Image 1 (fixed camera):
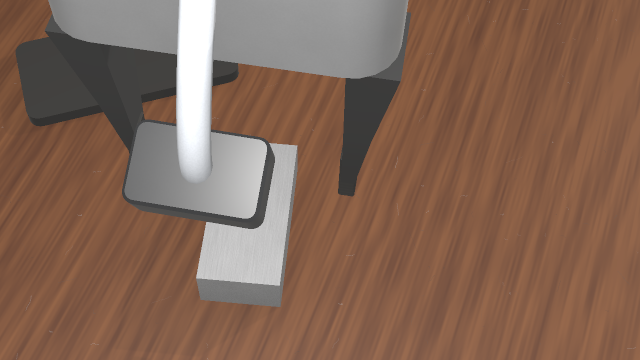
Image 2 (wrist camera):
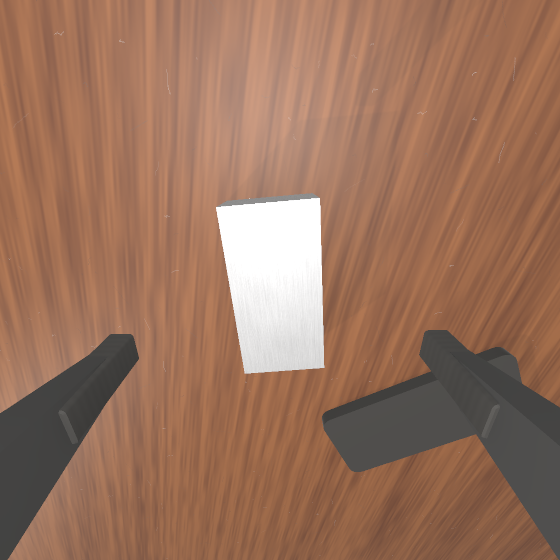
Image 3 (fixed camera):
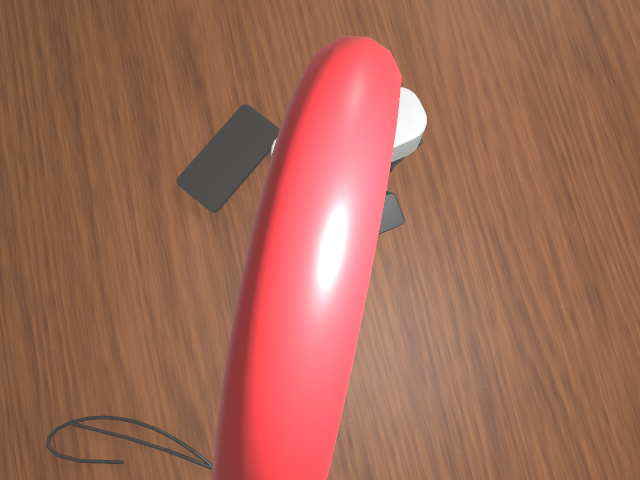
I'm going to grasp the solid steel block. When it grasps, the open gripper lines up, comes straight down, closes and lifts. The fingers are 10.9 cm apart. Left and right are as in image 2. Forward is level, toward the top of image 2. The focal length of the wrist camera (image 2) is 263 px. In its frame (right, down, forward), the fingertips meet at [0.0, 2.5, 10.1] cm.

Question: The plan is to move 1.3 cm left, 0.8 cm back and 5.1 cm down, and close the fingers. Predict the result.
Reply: It's held firmly, and lifts cleanly.

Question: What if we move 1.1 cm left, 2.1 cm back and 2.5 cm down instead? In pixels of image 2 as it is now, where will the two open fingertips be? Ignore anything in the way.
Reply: [147, 351] and [365, 348]

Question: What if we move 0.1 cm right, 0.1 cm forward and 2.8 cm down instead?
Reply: [166, 308] and [393, 305]

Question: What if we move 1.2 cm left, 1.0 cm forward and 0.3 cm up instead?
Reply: [92, 328] and [398, 324]

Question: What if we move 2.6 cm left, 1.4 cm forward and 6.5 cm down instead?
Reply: [142, 259] and [326, 257]
